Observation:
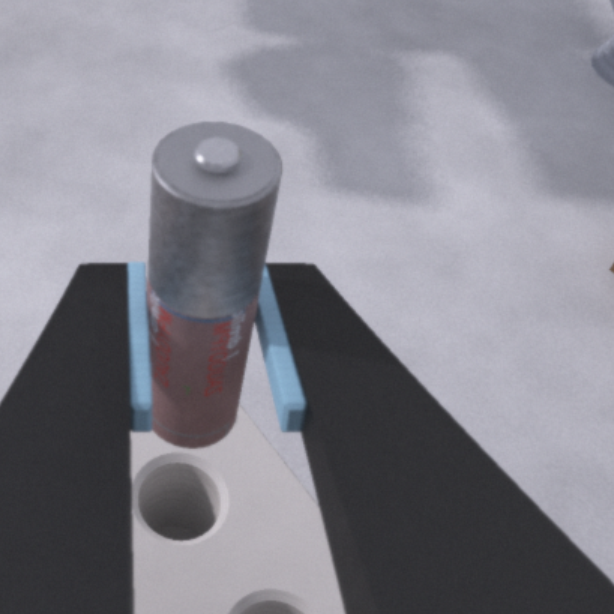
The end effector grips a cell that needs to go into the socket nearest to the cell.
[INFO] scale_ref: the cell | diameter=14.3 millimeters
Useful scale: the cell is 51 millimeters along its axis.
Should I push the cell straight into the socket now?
Yes. It's lined up and straight, so guide it straight in.
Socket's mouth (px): (179, 496)
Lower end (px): (189, 408)
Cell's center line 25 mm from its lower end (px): (201, 304)
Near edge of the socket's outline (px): (175, 537)
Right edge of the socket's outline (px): (221, 503)
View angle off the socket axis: 26.7°
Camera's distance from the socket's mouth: 15.6 cm
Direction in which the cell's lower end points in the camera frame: [0.00, 0.69, 0.72]
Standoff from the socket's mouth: 29.6 mm
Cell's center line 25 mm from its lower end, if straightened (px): (201, 304)
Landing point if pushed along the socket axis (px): (179, 498)
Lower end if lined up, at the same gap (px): (190, 406)
